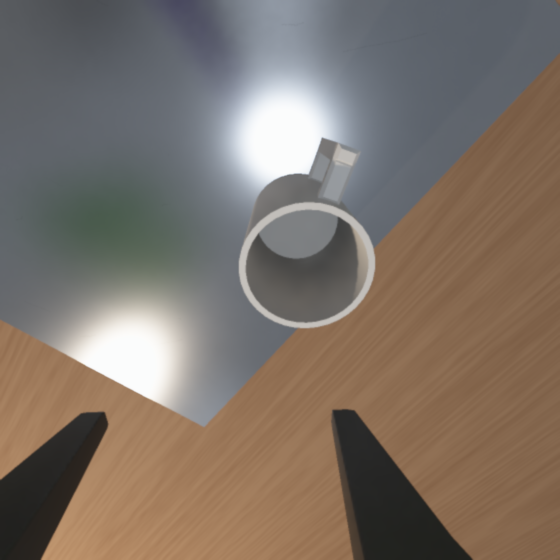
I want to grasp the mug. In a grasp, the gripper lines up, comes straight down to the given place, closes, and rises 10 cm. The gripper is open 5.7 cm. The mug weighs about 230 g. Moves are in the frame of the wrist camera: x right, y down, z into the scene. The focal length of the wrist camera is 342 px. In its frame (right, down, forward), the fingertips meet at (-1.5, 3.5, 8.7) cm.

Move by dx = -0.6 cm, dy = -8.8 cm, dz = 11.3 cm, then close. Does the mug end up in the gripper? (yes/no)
no
